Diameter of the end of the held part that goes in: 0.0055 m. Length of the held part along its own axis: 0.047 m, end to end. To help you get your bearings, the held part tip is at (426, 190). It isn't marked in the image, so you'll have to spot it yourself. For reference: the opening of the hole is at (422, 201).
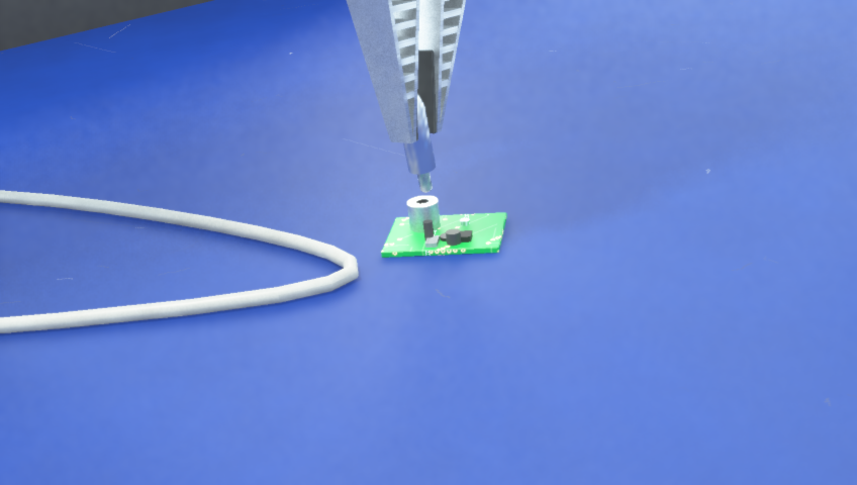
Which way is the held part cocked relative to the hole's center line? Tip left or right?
Right
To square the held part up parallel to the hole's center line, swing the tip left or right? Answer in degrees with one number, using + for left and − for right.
4.2
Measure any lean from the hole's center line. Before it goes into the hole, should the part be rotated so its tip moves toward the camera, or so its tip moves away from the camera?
It should be rotated so its tip moves toward the camera.
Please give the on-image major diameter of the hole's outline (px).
13 px
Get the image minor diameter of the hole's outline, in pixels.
5 px
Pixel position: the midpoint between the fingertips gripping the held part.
(416, 136)
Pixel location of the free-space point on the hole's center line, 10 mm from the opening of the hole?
(419, 180)
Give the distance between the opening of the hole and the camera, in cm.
57.2 cm
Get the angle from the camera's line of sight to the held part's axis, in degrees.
63.3°
